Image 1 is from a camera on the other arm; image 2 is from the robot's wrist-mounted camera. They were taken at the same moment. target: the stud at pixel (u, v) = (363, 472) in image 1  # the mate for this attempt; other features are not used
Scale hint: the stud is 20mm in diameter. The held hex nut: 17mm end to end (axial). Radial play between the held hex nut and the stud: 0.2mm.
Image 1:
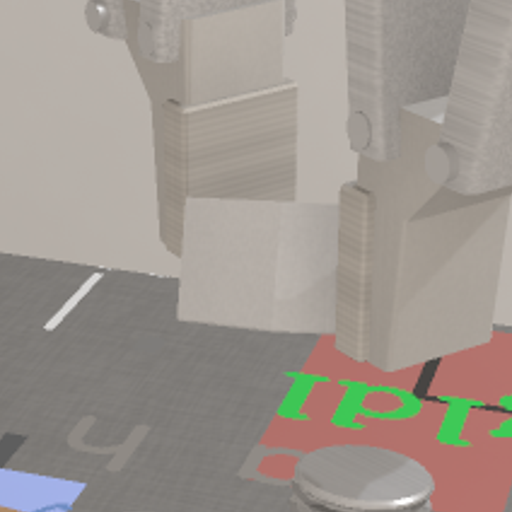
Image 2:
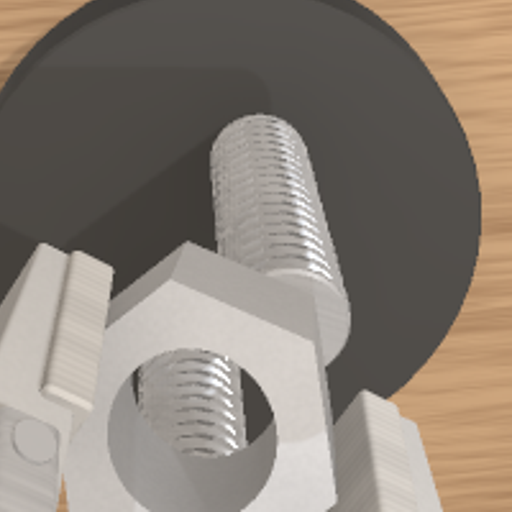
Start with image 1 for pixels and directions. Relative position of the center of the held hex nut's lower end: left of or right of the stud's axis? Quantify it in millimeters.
Left, 10.5 mm
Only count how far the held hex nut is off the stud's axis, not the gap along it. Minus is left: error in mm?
-10.5 mm
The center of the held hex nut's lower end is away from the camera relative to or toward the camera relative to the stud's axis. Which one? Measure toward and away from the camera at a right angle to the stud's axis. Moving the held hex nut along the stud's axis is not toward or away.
Away
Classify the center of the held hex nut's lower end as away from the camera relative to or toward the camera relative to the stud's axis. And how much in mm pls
Away, 9.1 mm
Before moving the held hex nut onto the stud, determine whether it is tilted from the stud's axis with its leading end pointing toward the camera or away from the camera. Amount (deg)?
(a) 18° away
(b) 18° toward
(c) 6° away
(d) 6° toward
b
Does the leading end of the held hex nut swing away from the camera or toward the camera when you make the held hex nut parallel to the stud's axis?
Away
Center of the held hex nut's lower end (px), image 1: [305, 326]
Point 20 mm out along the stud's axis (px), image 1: [381, 339]
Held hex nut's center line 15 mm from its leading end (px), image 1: [314, 218]
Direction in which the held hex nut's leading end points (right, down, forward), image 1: [-0.05, 0.98, 0.19]
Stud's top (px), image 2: [288, 327]
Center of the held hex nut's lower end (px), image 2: [206, 378]
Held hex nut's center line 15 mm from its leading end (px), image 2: [193, 428]
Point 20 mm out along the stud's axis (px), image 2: [305, 420]
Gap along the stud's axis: 17.2 mm
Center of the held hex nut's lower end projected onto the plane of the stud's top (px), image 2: [202, 302]
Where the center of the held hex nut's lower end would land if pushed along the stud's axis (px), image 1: [292, 437]
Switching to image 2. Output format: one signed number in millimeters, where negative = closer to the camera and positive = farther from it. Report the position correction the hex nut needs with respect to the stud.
6.1
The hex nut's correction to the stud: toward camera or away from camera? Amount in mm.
Away from camera, 6.1 mm.
